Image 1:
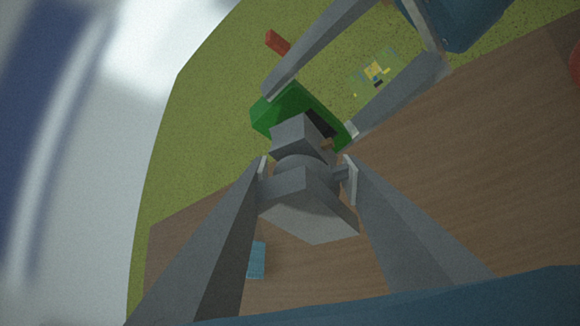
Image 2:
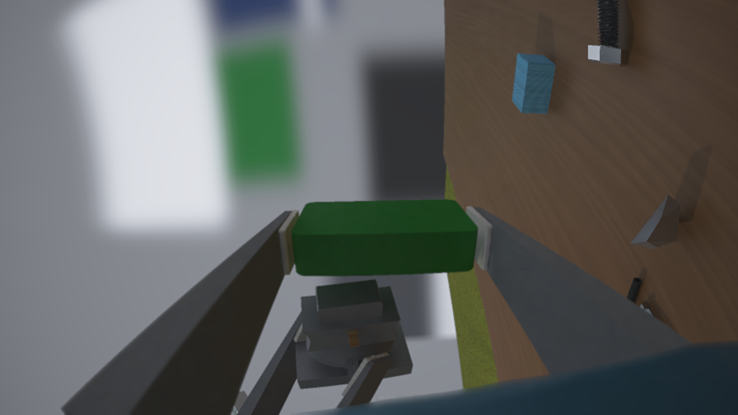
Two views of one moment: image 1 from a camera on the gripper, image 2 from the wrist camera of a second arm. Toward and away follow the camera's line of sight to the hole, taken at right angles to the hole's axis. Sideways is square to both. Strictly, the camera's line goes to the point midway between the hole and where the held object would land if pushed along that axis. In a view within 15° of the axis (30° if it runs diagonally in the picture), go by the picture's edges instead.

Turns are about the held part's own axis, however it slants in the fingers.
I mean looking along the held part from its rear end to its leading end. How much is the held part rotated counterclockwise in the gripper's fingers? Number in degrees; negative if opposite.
+31.2

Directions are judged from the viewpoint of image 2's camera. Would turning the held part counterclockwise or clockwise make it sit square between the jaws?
Counterclockwise

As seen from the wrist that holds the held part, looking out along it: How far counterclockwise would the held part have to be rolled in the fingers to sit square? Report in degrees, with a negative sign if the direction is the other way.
-31.2
